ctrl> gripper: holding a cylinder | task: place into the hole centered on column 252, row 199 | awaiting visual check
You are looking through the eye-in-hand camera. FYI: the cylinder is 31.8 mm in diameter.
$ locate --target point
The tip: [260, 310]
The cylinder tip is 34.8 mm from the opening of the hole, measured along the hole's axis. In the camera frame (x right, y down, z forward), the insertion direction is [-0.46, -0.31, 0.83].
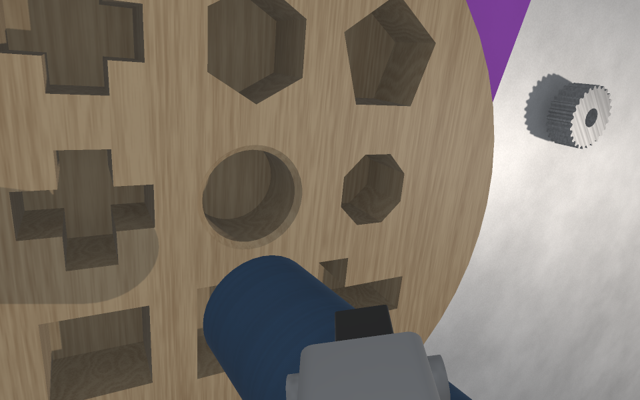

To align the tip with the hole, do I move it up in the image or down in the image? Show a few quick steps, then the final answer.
Tip at [260, 310], hole at [252, 199]
Gap along the axis ≈ 34.8 mm
Pushed straight in, it lands at [224, 256]
Its miss has a component of 51.5 px down in the image
Scale that way ≈ 2.76 px/mm
Offset = 51.5 / 2.76 = 18.7 mm
Final answer: up

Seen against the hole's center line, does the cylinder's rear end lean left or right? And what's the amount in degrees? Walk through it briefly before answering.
Tip at [260, 310]
20 mm back along its center line: [297, 351]
If it were straight, that would be at [291, 355]
The difference has a component of 7.4 px right
At about 4.15 px/mm, that's 7.4 / 4.15 = 1.8 mm
Its rear end leans asin(1.8 / 20) = 5° that way, so its tip points left
Final answer: right, 5°

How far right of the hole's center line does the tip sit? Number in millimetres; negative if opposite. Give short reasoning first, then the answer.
Tip at [260, 310], hole at [252, 199]
Gap along the axis ≈ 34.8 mm
Pushed straight in, it lands at [224, 256]
Its miss has a component of 32.5 px left
Scale that way ≈ 2.96 px/mm
Offset = 32.5 / 2.96 = 11.0 mm
Final answer: -11.0
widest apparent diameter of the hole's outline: 98 px
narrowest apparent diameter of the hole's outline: 87 px
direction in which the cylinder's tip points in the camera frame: [-0.54, -0.27, 0.80]
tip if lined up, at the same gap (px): [296, 239]
